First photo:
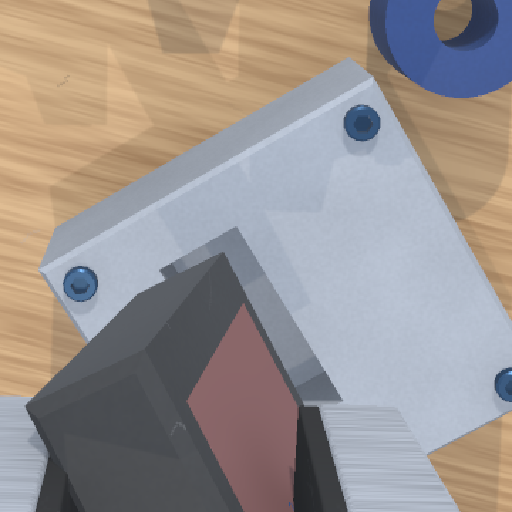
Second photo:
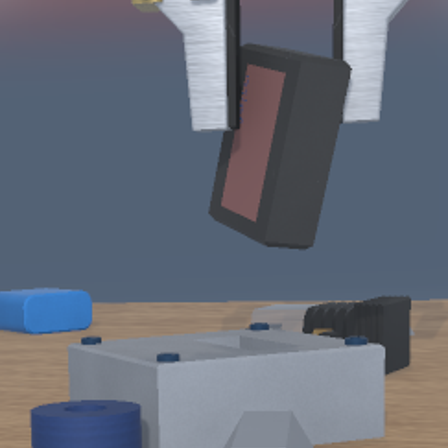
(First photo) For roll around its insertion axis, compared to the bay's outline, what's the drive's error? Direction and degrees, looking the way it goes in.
Clockwise 2°
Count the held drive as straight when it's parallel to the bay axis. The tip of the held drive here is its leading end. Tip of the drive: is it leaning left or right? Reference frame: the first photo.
Right.
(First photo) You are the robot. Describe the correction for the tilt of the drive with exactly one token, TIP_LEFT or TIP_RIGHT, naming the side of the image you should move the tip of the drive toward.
TIP_LEFT
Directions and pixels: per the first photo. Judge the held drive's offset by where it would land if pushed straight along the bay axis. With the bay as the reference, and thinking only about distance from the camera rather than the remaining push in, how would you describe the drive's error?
Closer to the camera than the target
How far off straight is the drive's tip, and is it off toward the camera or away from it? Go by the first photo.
8°, away from the camera
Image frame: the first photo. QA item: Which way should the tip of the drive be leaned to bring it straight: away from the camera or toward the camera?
The tip should be leaned 8° toward the camera.
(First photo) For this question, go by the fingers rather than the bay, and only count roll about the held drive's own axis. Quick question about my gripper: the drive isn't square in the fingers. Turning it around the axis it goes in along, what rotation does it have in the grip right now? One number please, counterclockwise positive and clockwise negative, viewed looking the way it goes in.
30°
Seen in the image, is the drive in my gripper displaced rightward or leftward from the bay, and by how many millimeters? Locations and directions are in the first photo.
Leftward, 2.8 mm
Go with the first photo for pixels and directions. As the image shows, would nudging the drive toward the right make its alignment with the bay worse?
No
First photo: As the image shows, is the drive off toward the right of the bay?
No
